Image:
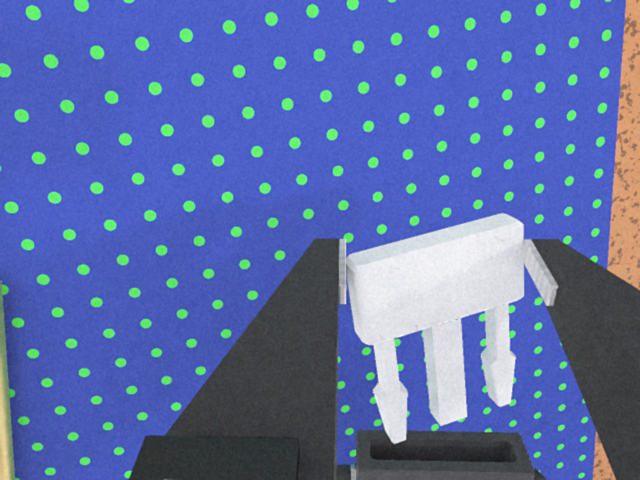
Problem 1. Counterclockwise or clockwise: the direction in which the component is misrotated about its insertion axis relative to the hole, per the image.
counterclockwise

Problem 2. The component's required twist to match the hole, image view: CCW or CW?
CW

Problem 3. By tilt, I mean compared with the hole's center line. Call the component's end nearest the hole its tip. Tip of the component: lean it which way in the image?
Left

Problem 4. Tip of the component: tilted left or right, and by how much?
Right by 9°

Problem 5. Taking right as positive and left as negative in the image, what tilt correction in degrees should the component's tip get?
-9°

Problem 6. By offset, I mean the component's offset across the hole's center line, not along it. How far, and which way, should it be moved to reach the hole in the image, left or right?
0.7 mm left

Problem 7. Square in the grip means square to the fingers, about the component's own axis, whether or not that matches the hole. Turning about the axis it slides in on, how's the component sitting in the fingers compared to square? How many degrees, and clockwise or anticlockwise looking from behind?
19 degrees anticlockwise

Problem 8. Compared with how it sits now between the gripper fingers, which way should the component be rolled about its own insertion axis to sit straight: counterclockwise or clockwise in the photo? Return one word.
clockwise

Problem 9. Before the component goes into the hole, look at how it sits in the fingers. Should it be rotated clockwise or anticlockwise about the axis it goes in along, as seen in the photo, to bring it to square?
It should be rotated clockwise.
